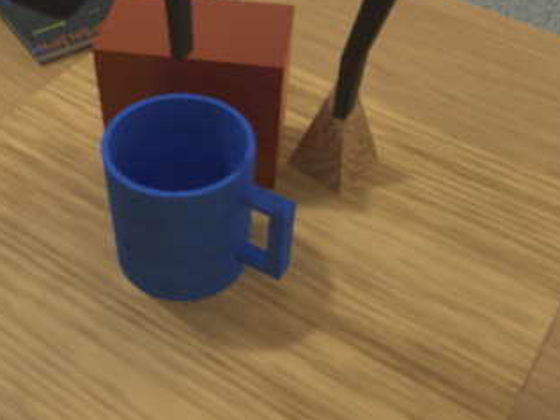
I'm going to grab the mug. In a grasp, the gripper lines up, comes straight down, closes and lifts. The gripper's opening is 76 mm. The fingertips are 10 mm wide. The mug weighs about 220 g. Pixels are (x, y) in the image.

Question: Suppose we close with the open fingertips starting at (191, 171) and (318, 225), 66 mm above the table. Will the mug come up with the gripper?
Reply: Yes.
